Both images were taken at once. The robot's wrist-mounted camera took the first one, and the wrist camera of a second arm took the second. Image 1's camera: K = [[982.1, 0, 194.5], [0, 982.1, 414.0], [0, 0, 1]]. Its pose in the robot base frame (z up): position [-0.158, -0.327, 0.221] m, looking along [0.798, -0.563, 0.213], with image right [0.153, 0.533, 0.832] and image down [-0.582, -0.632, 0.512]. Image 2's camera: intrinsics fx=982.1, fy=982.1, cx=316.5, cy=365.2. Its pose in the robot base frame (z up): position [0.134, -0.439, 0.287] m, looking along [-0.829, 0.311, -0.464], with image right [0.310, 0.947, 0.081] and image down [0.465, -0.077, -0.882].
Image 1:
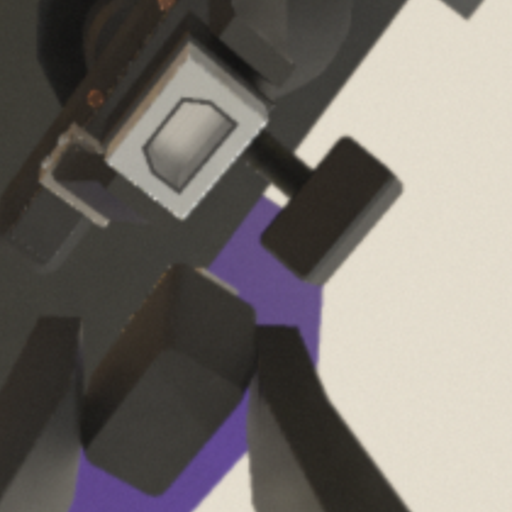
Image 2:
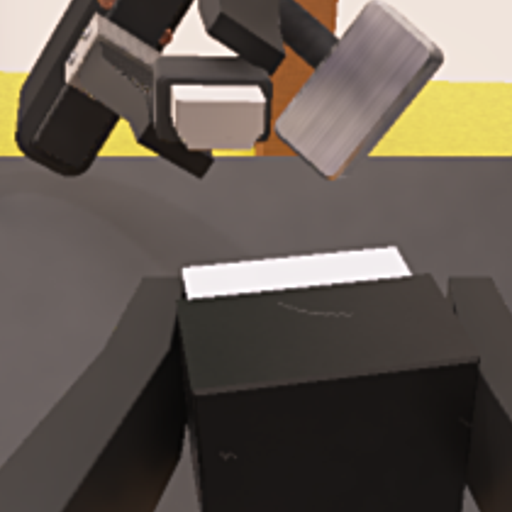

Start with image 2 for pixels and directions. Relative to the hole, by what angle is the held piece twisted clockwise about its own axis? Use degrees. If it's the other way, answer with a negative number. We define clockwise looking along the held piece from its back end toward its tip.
-5
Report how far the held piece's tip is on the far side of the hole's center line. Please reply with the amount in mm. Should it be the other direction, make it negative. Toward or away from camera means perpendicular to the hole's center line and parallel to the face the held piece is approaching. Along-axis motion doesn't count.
-0.3
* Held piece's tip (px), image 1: (174, 316)
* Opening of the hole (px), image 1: (185, 141)
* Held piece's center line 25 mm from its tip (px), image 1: (163, 416)
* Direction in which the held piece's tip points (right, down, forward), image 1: [0.04, -0.55, 0.84]
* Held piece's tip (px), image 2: (220, 125)
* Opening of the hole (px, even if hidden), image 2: (291, 323)
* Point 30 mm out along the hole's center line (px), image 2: (255, 220)
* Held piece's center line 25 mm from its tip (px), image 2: (205, 85)
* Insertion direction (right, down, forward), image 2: [0.20, 0.56, -0.80]
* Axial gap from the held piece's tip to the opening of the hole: 69.7 mm
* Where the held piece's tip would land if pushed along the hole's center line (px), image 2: (287, 322)
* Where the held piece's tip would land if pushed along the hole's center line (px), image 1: (184, 144)
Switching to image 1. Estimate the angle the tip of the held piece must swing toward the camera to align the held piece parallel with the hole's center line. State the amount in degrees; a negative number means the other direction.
+1
